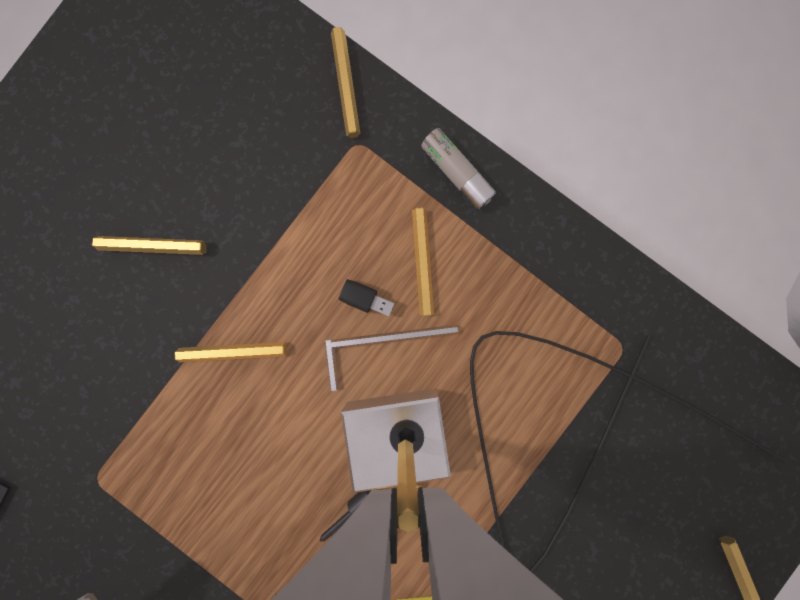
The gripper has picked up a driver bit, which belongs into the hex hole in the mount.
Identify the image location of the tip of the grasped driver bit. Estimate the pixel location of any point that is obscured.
(405, 447)
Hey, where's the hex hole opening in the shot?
(406, 437)
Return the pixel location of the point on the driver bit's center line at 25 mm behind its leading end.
(406, 469)
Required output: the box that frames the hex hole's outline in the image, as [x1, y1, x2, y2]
[399, 429, 414, 446]
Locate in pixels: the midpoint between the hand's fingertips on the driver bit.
(407, 499)
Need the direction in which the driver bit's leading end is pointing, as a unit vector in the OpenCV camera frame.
[0.00, 0.01, 1.00]
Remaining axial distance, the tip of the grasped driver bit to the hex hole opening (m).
0.0092 m
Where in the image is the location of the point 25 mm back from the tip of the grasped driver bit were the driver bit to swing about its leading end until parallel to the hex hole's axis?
(406, 469)
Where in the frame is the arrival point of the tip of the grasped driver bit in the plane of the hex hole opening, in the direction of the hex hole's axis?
(405, 441)
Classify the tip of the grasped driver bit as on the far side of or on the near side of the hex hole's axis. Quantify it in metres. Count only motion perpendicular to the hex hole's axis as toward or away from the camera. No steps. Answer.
Far side, 0.0016 m
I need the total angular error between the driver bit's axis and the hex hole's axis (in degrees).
0 degrees
